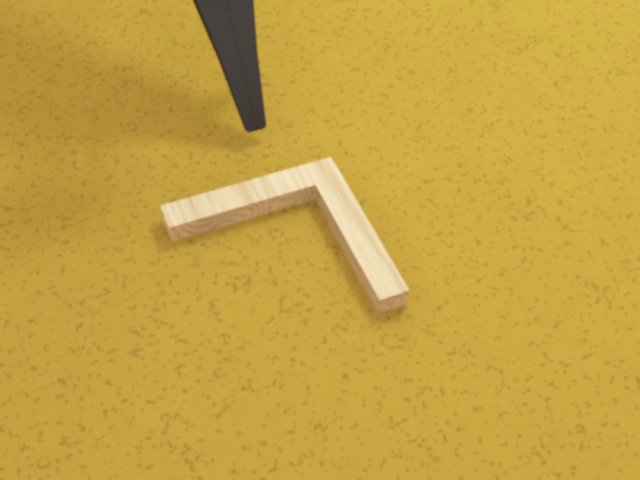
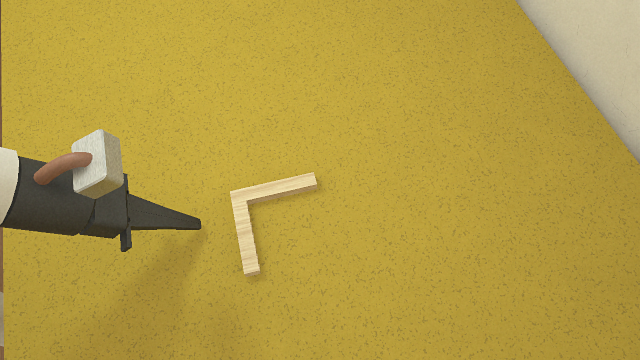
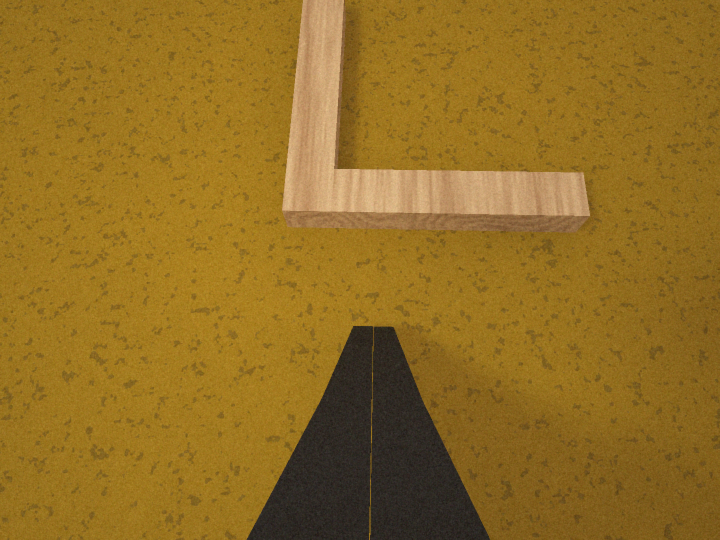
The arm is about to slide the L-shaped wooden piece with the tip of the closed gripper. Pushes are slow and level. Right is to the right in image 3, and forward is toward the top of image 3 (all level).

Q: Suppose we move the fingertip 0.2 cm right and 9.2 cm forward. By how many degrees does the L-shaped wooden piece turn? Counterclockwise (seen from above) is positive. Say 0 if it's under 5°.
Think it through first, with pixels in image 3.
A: The push goes from [373, 331] to [375, 116].
In image 3, it goes mostly up.
The center of mass is at [377, 144].
The push's line passes through the center of mass.
Pushing up, through the center of mass, slides it with almost no turn.
Answer: 0

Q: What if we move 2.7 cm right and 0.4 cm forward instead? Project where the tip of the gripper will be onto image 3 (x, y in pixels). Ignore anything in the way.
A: [451, 318]
